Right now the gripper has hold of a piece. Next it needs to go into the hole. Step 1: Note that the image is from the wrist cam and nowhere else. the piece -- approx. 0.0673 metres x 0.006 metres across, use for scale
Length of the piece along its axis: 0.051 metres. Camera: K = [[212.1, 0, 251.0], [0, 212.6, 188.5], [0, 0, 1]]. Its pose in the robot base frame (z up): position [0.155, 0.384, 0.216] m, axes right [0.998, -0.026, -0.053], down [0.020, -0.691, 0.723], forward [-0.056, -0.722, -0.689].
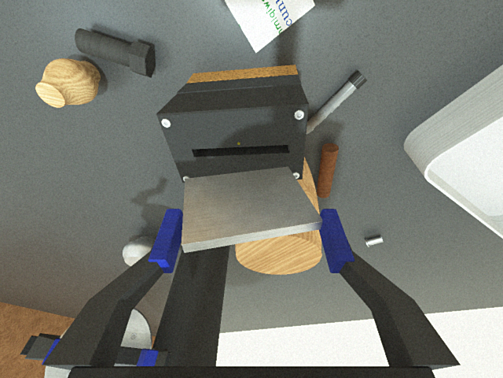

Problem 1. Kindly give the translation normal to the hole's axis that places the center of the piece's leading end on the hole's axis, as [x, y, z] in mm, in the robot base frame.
[-0.7, 7.7, -0.7]
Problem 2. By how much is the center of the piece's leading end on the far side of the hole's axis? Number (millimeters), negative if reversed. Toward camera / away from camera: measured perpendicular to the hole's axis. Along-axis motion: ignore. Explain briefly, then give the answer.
Leading end at (238, 176), hole at (239, 151)
Gap along the axis ≈ 18.0 mm
Pushed straight in, it lands at (241, 160)
Its miss has a component of 8.9 px away from the camera
Scale that way ≈ 1.2 px/mm
Offset = 8.9 / 1.2 = 7.4 mm
Answer: 7.4
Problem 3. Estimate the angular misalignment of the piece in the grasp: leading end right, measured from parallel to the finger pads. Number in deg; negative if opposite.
-12
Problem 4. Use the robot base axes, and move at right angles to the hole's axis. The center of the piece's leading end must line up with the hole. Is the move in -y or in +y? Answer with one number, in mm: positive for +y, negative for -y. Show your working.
Move right ≈ -2.4 mm, along [0.98, -0.21, 0.03]
Move away from the camera ≈ -7.4 mm, along [-0.21, -0.97, 0.09]
y: -2.4 × -0.21 + -7.4 × -0.97 = 7.7 mm
Answer: 7.7
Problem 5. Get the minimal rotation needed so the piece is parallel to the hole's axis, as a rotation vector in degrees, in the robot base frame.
[2, -15, 1]
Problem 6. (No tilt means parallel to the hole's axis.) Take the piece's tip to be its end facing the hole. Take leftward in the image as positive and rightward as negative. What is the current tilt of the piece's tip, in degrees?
15°
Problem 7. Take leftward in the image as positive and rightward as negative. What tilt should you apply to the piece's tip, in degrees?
-15°
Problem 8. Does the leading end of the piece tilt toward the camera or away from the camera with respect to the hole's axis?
away
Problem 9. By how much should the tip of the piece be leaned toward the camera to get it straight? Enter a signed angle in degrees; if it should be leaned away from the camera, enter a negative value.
6°
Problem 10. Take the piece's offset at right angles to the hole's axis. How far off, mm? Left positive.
-2.4 mm
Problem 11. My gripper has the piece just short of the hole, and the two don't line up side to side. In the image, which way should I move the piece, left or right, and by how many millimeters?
Left, 2.4 mm
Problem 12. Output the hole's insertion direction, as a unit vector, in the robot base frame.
[0.01, -0.09, -1.00]
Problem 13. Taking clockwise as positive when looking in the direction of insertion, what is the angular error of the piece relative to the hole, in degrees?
5°
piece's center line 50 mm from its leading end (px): (255, 235)
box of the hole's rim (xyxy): [191, 145, 289, 157]
